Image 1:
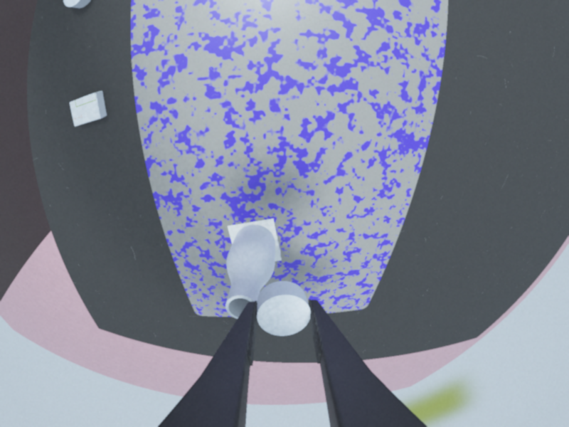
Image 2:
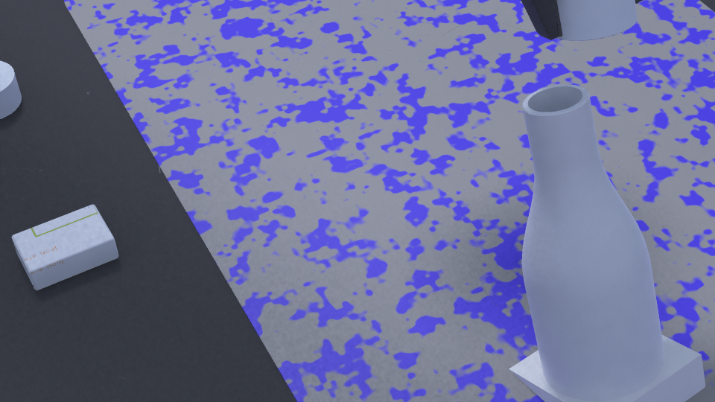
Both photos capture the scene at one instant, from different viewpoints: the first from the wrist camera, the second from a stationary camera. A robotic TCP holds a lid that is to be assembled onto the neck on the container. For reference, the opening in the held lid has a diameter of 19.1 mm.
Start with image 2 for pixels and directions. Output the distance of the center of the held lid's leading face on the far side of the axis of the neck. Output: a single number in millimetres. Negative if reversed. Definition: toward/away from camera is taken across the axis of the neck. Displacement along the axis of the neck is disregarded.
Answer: +21.2

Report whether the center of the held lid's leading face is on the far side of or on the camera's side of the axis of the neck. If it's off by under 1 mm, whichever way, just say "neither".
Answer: Far side

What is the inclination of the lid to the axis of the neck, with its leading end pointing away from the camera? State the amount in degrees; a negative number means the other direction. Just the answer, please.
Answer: -4.4

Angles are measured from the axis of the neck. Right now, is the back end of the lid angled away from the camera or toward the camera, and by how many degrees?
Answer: Away from the camera, 4.4 degrees

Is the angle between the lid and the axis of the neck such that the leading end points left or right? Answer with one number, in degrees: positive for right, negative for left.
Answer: -1.9
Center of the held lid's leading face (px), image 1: (281, 301)
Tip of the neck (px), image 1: (241, 308)
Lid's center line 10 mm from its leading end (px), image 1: (283, 314)
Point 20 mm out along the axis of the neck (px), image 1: (236, 334)
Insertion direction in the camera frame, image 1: [-0.04, -0.30, 0.95]
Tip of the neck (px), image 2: (555, 99)
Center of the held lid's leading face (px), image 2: (593, 25)
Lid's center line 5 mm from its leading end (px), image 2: (590, 8)
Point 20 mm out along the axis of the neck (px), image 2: (542, 28)
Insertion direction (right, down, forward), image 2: [0.23, 0.85, 0.47]
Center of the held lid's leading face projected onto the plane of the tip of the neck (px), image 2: (598, 56)
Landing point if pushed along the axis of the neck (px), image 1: (281, 290)

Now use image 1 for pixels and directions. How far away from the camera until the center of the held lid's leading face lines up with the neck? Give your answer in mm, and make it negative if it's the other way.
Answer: +14.8

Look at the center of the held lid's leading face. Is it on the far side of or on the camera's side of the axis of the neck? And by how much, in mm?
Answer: 14.8 mm to the camera's side
